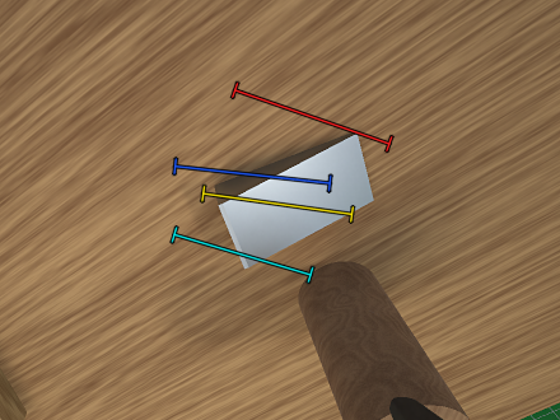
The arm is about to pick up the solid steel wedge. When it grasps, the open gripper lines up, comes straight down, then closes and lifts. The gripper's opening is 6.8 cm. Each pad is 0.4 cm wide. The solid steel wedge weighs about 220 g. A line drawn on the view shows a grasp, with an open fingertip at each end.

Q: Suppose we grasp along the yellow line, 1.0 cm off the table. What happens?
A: It slips out of the fingers as they lift.
